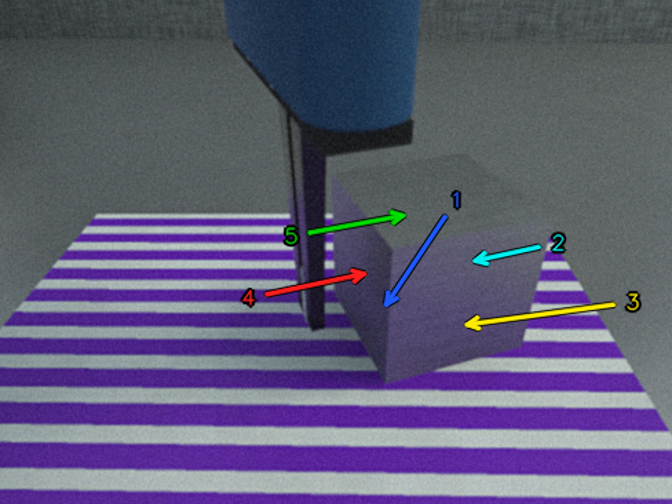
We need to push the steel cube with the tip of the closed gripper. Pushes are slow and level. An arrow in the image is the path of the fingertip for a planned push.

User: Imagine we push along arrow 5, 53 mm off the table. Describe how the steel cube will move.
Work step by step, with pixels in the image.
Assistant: The push goes from (309, 232) to (403, 215).
In the image, it goes mostly right.
The center of mass is at (427, 260). Projected to the push's height, it's at (432, 210).
The push's line passes through the center of mass.
Pushing right, through the center of mass, slides it with almost no turn.
Answer: It slides along with almost no turn.
